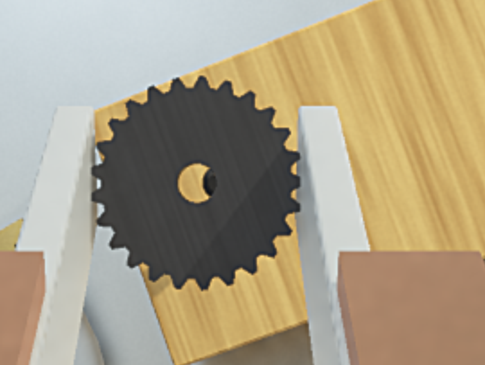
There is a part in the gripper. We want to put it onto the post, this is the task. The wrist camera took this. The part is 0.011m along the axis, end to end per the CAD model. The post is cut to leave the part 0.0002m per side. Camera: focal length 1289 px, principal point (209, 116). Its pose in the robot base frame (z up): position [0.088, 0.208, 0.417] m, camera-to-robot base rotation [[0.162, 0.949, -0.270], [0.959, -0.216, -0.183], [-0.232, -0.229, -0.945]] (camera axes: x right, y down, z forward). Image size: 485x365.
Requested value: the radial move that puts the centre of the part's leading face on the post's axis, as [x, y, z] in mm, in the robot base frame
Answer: [0.4, 2.7, -0.1]
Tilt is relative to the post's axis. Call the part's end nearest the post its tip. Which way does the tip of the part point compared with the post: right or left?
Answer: Left
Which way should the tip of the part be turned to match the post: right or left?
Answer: Right
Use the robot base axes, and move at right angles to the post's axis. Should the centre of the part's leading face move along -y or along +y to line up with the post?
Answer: +y
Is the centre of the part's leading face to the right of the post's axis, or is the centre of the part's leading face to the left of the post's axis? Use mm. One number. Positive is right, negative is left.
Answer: -2.7
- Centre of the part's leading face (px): (197, 183)
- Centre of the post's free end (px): (217, 182)
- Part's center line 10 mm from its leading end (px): (196, 182)
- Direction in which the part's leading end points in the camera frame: [0.00, 0.06, 1.00]
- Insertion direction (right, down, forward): [0.17, 0.07, 0.98]
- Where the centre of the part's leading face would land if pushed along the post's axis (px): (200, 183)
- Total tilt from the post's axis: 10°
